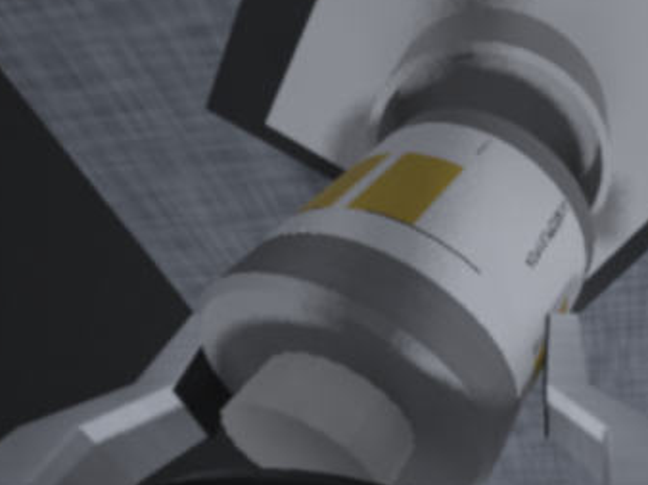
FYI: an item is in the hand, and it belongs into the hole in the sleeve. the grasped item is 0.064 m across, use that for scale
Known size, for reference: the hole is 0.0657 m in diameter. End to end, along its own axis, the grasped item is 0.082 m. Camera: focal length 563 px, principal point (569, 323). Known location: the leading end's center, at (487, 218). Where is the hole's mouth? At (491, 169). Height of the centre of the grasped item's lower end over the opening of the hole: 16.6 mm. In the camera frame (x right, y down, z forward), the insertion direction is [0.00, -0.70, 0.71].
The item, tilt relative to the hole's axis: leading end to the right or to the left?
right

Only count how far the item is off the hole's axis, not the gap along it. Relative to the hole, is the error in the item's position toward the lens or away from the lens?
Away from the lens

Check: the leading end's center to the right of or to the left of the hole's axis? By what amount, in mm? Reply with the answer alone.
1.4 mm right

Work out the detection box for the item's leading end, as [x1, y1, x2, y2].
[389, 113, 589, 301]

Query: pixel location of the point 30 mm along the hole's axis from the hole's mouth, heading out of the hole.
(479, 229)

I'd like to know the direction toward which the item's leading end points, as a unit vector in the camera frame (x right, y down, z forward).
[0.31, -0.66, 0.68]

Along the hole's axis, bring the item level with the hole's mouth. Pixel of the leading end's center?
(492, 187)
